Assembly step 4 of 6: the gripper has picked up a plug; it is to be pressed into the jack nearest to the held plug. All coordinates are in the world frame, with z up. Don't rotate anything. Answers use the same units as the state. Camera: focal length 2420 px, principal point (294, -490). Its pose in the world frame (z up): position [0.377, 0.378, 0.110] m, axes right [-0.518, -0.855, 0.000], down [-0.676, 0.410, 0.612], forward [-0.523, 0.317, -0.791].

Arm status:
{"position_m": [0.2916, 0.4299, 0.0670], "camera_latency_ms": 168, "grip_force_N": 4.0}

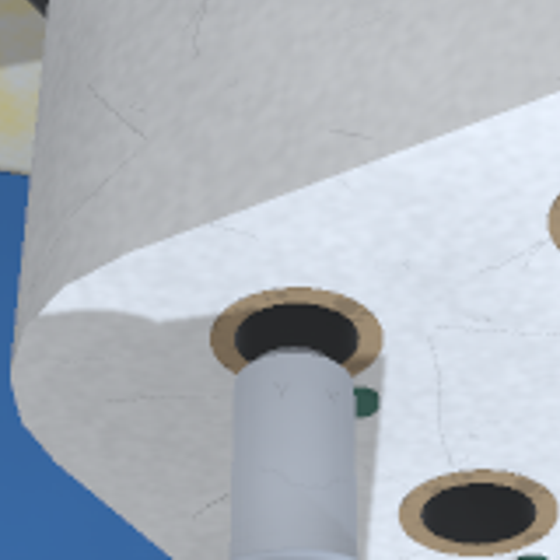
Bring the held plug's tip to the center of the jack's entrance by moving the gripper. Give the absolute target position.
[0.2916, 0.4298, 0.0653]

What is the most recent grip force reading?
4.0 N

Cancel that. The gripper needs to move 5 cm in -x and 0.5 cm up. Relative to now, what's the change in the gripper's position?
[-0.0500, 0.0000, 0.0050]
